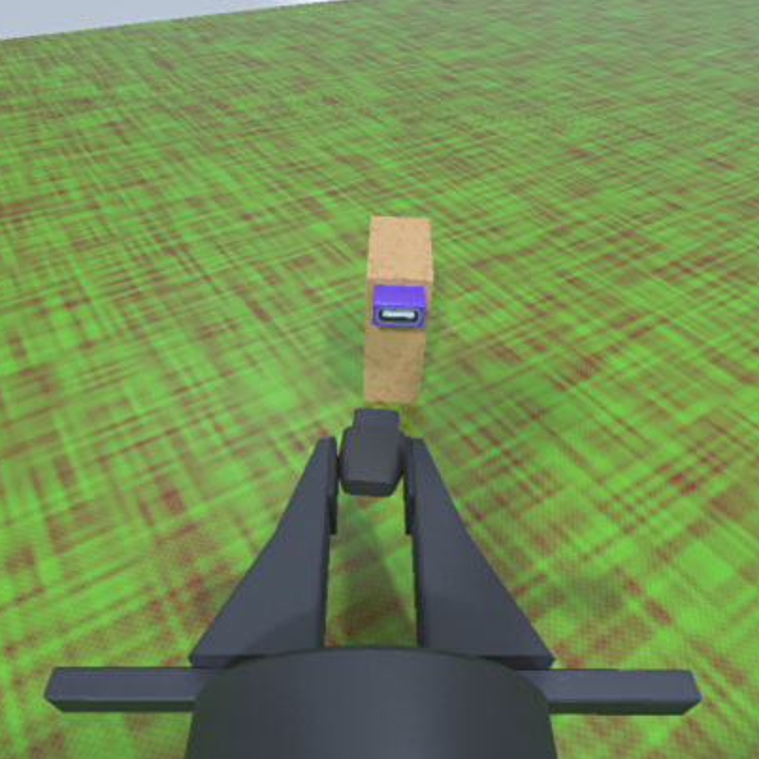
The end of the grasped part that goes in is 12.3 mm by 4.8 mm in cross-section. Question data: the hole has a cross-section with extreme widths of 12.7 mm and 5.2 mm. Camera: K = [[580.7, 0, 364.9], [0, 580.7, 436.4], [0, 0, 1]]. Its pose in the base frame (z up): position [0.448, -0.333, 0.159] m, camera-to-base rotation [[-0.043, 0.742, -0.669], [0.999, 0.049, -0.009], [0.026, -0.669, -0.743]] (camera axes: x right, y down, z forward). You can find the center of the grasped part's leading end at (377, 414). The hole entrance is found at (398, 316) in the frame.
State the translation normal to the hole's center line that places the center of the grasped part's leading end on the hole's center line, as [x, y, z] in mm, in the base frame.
[0.0, 5.4, 3.0]

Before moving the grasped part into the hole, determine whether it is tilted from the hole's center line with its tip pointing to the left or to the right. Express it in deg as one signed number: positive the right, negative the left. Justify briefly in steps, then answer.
Tip at (377, 414)
20 mm back along its center line: (369, 470)
If it were straight, that would be at (374, 471)
The difference has a component of 4.7 px to the left
At about 4.0 px/mm, that's 4.7 / 4.0 = 1.2 mm
Its rear end leans asin(1.2 / 20) = 3° that way, so its tip points to the right
So: 3

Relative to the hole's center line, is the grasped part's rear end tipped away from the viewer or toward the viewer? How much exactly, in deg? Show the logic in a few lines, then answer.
Tip at (377, 414)
20 mm back along its center line: (369, 470)
If it were straight, that would be at (374, 471)
The difference has a component of 1.3 px toward the viewer
At about 2.51 px/mm, that's 1.3 / 2.51 = 0.5 mm
Its rear end leans asin(0.5 / 20) = 1° that way, so its tip points away from the viewer
So: toward, 1°

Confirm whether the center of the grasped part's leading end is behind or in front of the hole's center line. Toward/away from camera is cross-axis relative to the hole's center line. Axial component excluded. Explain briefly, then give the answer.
Tip at (377, 414), hole at (398, 316)
Gap along the axis ≈ 40.8 mm
Pushed straight in, it lands at (380, 323)
Its miss has a component of 7.3 px away from the viewer
Scale that way ≈ 2.58 px/mm
Offset = 7.3 / 2.58 = 2.8 mm
So: behind

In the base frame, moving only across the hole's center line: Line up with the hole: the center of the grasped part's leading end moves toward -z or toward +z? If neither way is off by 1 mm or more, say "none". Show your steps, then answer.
Move to the right ≈ 5.6 mm, along [0.00, 1.00, 0.04]
Move away from the viewer ≈ -2.8 mm, along [0.00, 0.04, -1.00]
z: 5.6 × 0.04 + -2.8 × -1.0 = 3.0 mm
So: +z

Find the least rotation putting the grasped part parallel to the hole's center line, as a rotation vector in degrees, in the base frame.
[0, 1, 3]
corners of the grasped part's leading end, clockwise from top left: (354, 406), (399, 409), (399, 422), (354, 419)
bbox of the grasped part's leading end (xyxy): [354, 406, 399, 422]
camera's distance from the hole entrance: 18.8 cm
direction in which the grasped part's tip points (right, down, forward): [0.10, -0.72, 0.68]
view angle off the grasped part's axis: 44°
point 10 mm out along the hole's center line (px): (398, 335)
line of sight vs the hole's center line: 36°
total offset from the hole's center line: 6.2 mm
